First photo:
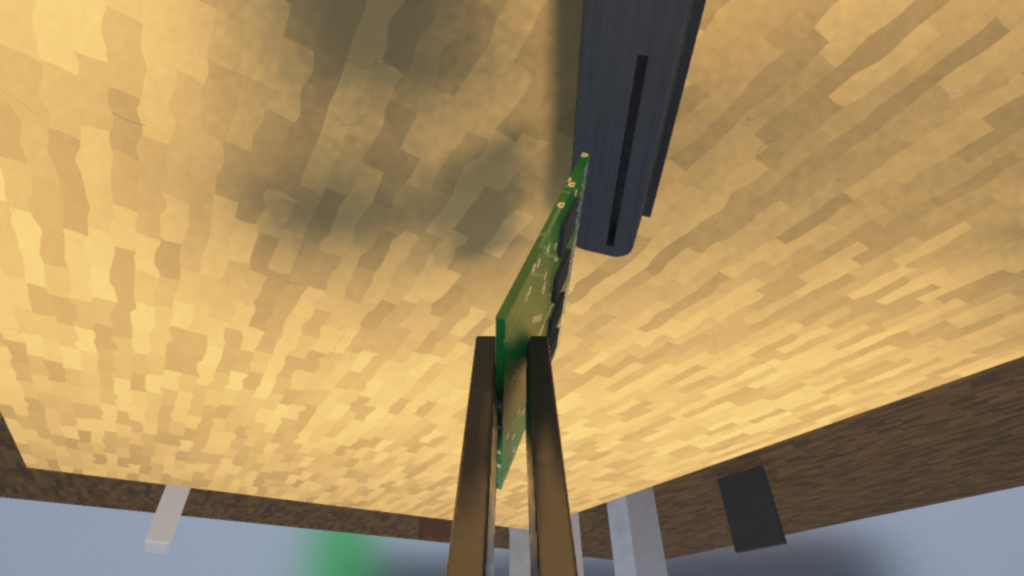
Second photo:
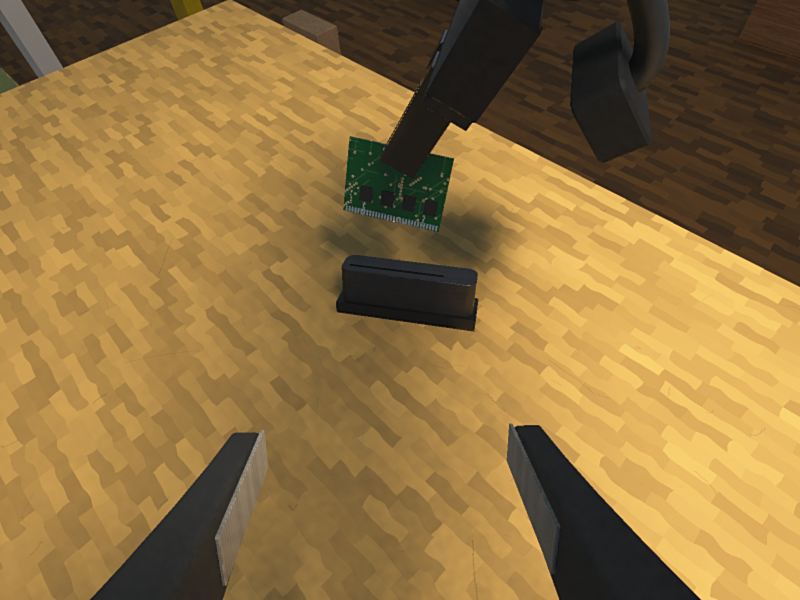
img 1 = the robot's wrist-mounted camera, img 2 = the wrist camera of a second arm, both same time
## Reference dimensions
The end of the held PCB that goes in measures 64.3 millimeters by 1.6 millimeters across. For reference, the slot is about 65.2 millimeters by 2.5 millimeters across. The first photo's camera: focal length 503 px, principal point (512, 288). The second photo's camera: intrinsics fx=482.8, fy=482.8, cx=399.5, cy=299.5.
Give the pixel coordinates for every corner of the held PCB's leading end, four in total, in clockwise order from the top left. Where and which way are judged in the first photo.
(582, 156), (589, 158), (560, 338), (555, 336)
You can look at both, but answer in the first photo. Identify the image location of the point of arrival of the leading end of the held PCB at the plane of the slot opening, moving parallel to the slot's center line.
(601, 179)
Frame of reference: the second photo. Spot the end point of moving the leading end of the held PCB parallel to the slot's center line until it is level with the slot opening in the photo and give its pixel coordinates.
(389, 265)
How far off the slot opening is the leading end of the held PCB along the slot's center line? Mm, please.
33 mm
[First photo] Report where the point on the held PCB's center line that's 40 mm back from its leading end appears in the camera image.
(513, 391)
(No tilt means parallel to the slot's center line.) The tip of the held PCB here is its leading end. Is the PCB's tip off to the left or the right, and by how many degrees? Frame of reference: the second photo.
The left, 7°
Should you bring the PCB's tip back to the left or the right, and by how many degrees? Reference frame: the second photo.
The right, 7°
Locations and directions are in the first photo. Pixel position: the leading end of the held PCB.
(569, 263)
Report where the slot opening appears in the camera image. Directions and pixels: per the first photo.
(623, 168)
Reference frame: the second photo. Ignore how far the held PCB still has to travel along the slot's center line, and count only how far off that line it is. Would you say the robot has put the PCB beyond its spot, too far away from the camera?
Yes
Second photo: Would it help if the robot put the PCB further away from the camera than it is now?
No
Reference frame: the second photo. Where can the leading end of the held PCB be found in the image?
(390, 220)
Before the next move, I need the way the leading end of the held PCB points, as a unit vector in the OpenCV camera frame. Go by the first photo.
[0.36, -0.68, 0.64]
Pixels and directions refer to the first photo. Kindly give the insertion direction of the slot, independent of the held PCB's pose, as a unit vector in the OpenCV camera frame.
[0.34, -0.76, 0.56]
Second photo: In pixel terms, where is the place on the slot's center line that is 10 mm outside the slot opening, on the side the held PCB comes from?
(396, 257)
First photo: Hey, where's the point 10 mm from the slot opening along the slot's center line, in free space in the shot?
(615, 191)
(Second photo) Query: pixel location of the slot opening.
(396, 270)
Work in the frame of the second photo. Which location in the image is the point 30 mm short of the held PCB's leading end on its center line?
(397, 176)
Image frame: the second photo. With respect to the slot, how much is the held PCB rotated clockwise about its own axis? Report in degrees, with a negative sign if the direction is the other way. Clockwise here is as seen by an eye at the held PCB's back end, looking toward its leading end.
1
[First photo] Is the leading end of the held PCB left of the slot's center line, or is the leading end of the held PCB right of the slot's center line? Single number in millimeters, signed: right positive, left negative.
-5
